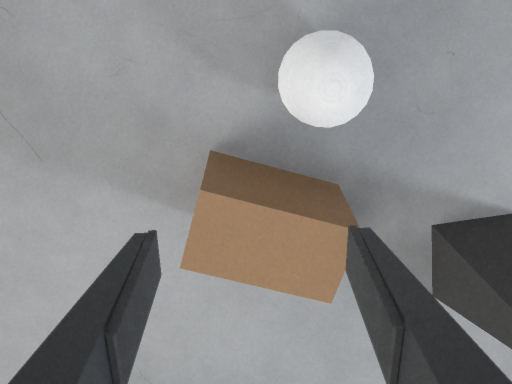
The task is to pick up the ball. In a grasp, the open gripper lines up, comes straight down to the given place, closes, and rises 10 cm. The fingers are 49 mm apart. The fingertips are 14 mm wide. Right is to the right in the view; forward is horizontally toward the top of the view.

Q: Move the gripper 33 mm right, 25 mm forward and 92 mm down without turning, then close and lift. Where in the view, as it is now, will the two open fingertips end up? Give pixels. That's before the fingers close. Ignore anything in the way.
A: [270, 91] and [385, 88]

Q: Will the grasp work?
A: Yes.
